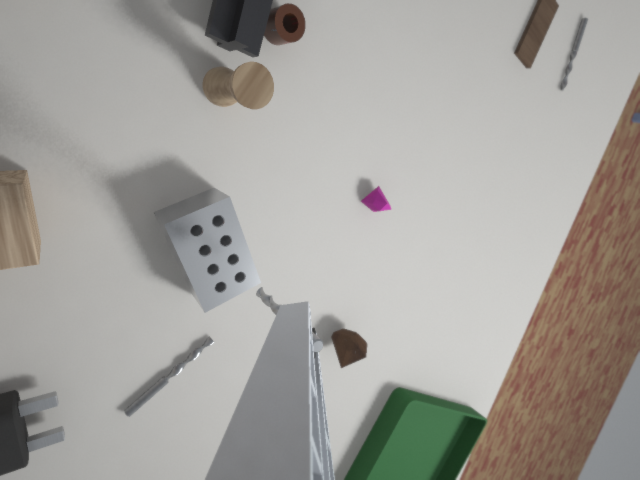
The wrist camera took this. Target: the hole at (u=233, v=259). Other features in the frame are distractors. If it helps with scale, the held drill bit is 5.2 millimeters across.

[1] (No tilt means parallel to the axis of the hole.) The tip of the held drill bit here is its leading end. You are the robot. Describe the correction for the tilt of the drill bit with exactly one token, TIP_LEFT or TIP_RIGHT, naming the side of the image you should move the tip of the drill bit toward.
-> TIP_LEFT

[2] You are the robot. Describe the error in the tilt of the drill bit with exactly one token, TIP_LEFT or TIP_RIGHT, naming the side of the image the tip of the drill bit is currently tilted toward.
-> TIP_RIGHT

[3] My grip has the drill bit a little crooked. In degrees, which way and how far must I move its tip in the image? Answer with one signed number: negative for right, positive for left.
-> 4.9°

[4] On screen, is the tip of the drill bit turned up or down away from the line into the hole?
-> down

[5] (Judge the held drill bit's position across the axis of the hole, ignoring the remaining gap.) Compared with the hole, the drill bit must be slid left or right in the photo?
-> Left

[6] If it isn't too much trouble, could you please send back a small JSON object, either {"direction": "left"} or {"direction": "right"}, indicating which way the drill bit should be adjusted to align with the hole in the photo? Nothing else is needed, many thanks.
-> {"direction": "left"}

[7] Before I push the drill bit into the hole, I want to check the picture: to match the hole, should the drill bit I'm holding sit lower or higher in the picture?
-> higher
